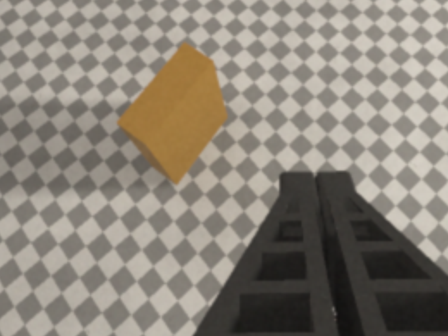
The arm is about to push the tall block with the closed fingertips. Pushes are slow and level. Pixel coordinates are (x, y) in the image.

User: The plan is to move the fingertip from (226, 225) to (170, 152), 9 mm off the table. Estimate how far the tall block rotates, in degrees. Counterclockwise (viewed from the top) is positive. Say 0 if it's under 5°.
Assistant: -42
